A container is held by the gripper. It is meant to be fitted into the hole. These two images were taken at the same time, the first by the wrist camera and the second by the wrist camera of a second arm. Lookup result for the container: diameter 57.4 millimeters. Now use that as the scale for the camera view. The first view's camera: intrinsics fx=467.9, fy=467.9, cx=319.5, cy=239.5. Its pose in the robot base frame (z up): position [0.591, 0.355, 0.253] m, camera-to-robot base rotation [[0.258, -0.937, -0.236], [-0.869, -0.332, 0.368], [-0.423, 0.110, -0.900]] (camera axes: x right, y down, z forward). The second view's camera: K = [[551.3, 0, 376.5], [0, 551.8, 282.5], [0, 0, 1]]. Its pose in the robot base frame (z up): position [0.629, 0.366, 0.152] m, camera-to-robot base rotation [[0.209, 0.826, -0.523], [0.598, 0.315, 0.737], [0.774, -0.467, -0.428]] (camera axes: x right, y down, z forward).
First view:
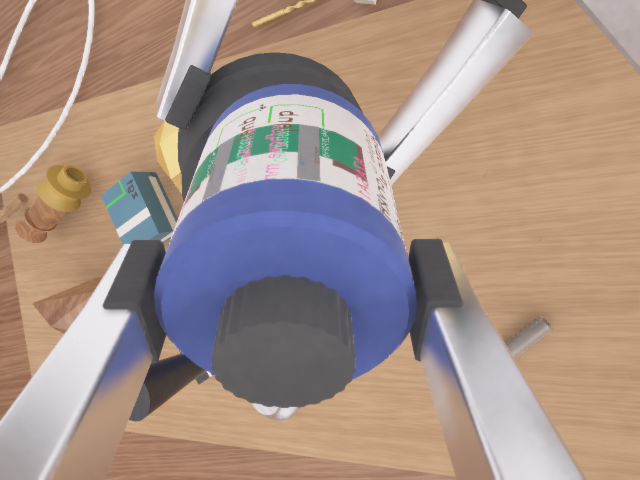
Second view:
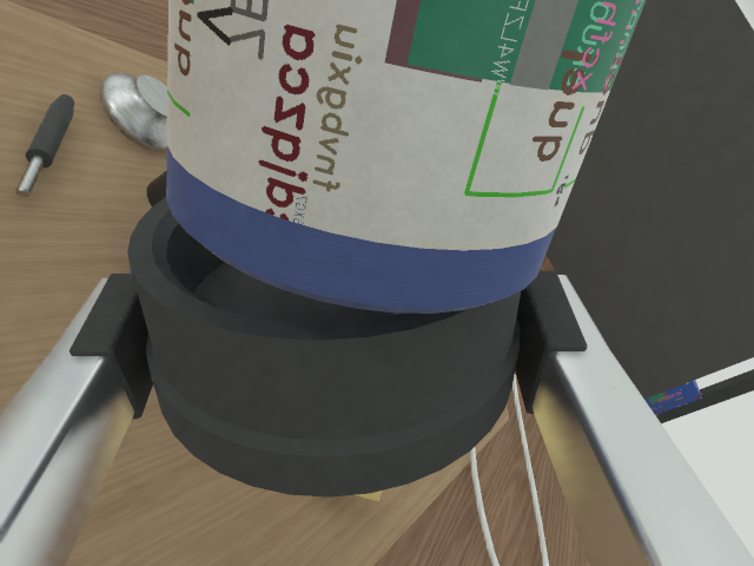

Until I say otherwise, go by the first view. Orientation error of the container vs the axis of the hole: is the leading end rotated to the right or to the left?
right
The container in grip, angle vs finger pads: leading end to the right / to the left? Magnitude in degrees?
0°
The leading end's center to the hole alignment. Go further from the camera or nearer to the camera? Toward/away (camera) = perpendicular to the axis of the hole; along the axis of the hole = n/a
further
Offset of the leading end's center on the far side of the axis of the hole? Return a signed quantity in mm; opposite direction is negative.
-12.3
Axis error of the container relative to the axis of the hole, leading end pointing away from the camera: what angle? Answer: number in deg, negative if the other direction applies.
6
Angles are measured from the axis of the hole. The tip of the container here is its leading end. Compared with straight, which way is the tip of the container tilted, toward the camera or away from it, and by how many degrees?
Away from the camera, 6°
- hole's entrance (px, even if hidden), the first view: (285, 189)
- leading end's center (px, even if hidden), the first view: (294, 168)
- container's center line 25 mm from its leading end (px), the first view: (292, 213)
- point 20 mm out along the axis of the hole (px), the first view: (294, 226)
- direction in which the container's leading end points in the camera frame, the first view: [-0.01, -0.64, 0.77]
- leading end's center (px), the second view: (359, 218)
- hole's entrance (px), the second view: (332, 219)
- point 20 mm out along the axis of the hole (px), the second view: (327, 109)
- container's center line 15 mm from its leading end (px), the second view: (378, 124)
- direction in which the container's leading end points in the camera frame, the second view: [-0.20, 0.85, 0.48]
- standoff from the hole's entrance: 6.2 mm
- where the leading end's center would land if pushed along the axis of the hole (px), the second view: (359, 252)
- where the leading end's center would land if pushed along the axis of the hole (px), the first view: (291, 157)
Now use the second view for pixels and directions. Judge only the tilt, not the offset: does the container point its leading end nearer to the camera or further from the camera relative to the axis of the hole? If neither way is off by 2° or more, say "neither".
nearer
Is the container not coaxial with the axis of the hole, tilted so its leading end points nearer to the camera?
yes
